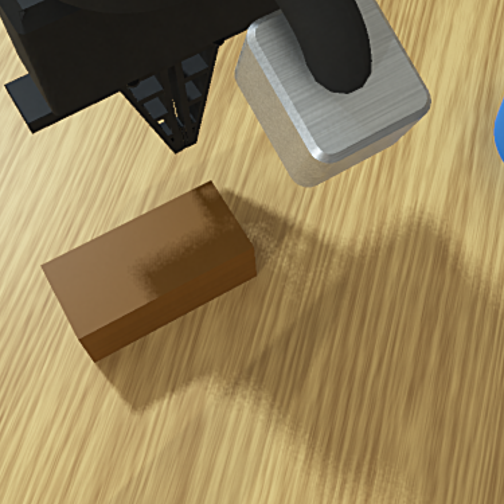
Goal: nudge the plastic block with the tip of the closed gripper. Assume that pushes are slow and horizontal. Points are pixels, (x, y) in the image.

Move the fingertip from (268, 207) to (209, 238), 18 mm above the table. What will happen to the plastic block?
It slides along with almost no turn.
